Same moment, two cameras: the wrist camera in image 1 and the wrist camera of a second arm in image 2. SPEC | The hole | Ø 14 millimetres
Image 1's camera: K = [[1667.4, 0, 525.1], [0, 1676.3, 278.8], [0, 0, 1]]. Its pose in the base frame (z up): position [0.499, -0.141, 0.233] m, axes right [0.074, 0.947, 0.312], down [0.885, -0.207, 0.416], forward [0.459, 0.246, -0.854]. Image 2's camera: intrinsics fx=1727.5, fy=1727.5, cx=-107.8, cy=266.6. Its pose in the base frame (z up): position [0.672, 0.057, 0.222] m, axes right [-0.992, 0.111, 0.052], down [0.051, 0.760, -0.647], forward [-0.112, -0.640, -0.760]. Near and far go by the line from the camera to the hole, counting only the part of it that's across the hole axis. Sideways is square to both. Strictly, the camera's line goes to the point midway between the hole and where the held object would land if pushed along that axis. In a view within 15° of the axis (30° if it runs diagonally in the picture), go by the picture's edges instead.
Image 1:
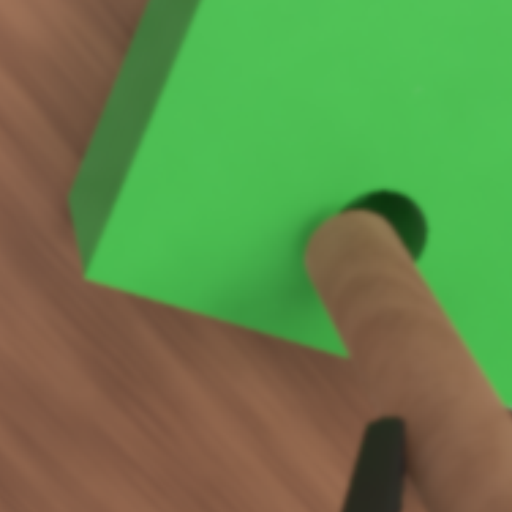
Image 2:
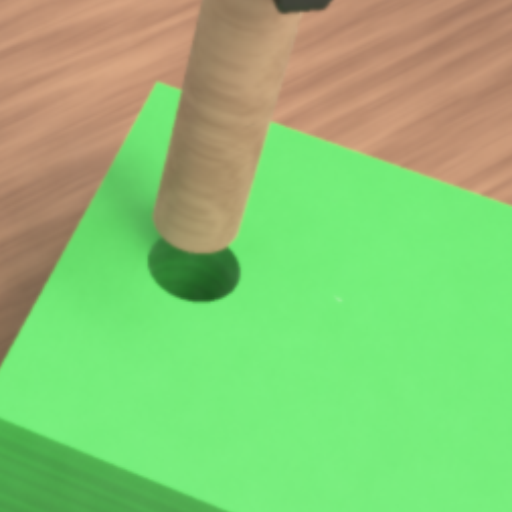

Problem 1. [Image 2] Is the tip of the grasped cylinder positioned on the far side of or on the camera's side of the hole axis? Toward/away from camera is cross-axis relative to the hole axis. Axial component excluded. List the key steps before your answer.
Image 2: leading end at (196,219), hole at (194,266)
Image 1: leading end at (352,255), hole at (379,236)
Let g be the gap along the axis, d the offset away from image 2's camera, and s the offset to the right in image 2
s ≈ -1.6 mm
In image 2 it looks 6.7 mm out along the axis: 0.67 g + 0.74 d = 6.7
In image 1 it looks 0.2 mm out along the axis: 0.46 g - 0.64 d - 0.62 s = 0.2
Solving: g = 4.8 mm, d = 4.7 mm
Final answer: far side

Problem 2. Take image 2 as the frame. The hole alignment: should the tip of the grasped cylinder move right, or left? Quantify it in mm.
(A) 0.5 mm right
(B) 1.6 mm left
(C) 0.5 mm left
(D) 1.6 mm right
D

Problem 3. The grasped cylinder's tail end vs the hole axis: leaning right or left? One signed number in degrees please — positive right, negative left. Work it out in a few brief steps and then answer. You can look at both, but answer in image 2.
Leading end at (196,219)
30 mm back along its center line: (234,74)
If it were straight, that would be at (237,72)
The difference has a component of 2.3 px left
At about 7.47 px/mm, that's 2.3 / 7.47 = 0.3 mm
Its tail end leans asin(0.3 / 30) = 1° that way, so its leading end points right
Final answer: -1
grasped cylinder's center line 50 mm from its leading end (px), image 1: (460,446)
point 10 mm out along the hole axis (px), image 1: (397,266)
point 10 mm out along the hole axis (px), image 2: (206,221)
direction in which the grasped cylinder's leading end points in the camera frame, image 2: [-0.04, 0.64, 0.77]
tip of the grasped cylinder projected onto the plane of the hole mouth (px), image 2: (190,241)
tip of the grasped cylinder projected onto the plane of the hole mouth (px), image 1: (344,240)
